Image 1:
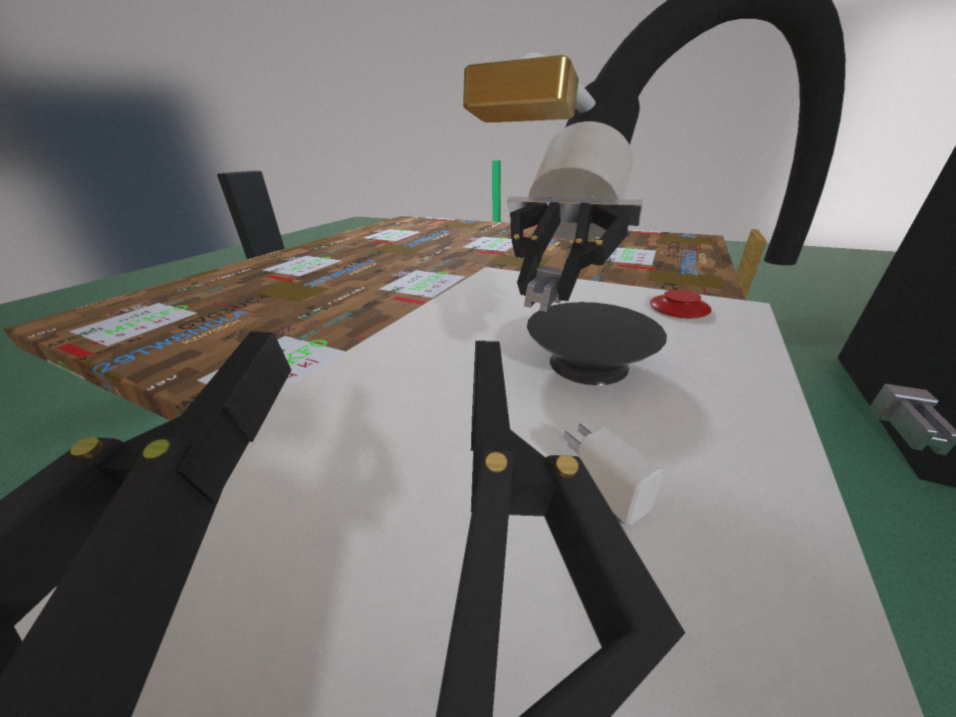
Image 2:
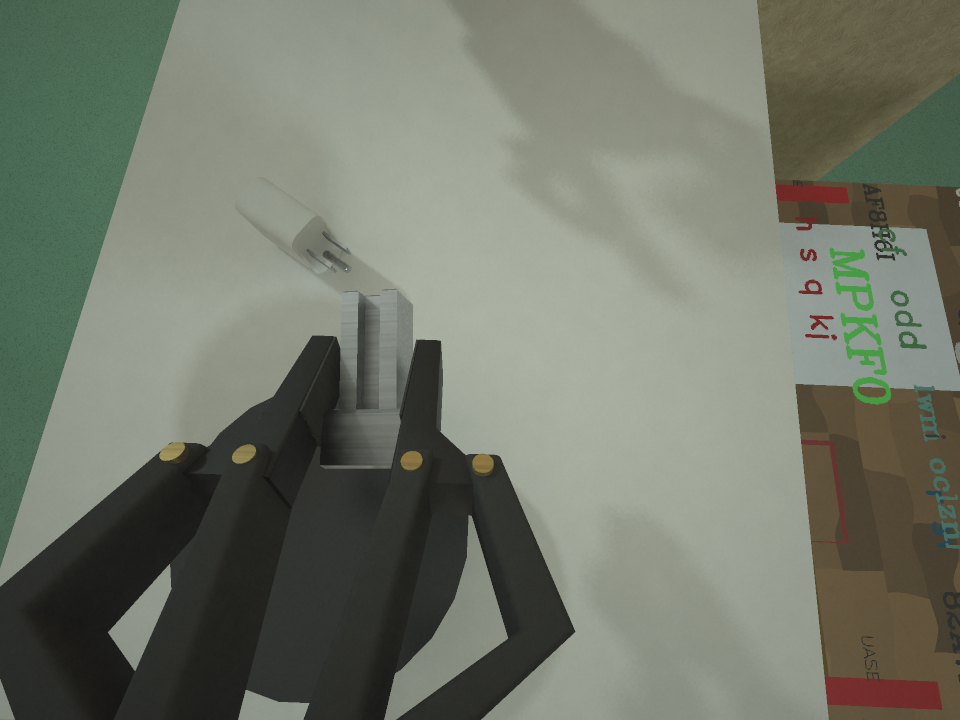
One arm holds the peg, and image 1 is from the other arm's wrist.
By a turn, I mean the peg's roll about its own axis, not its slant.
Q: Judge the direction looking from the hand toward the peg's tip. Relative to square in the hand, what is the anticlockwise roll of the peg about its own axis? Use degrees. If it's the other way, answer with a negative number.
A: 6.1
